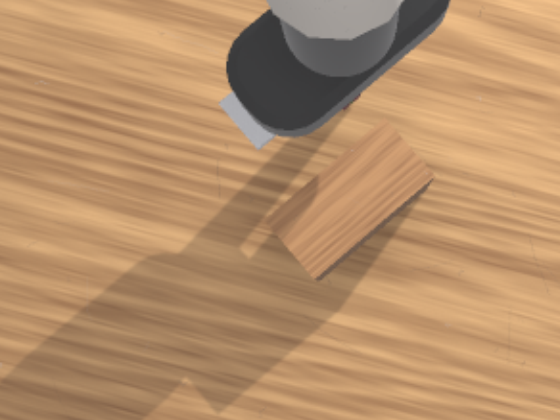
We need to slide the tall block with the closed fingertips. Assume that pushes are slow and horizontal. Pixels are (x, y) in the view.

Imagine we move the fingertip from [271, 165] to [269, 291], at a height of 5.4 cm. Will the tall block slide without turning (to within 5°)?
No
